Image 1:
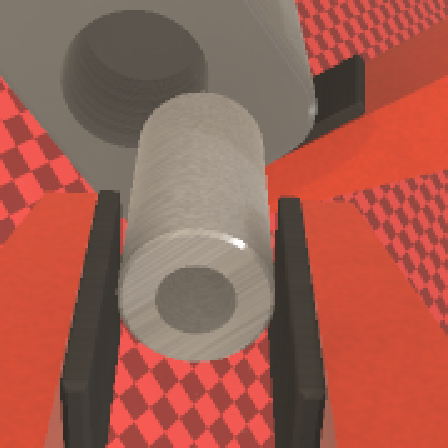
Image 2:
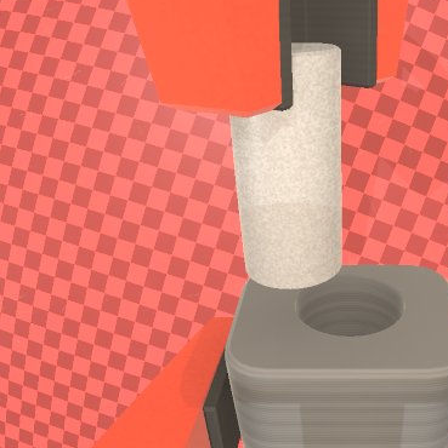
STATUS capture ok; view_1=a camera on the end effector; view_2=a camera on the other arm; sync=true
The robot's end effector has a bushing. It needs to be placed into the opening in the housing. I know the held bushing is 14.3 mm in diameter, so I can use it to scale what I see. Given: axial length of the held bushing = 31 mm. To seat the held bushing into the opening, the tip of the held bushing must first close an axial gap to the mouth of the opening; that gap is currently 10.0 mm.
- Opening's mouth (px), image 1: (134, 80)
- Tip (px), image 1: (201, 149)
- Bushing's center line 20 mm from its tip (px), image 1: (198, 237)
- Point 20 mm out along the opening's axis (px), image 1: (121, 151)
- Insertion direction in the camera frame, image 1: [0.01, -0.52, 0.86]
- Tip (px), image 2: (293, 263)
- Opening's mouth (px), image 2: (349, 302)
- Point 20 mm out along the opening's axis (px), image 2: (350, 189)
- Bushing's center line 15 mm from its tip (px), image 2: (288, 167)
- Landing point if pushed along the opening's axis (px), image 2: (297, 317)
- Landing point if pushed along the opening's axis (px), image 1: (202, 114)

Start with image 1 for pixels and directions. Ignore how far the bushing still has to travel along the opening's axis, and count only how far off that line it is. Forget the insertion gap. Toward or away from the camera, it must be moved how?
Toward the camera

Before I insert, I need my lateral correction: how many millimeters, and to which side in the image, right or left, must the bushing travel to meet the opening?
8.7 mm, left

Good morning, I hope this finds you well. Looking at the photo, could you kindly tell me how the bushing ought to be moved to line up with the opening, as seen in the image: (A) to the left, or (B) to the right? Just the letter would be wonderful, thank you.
A
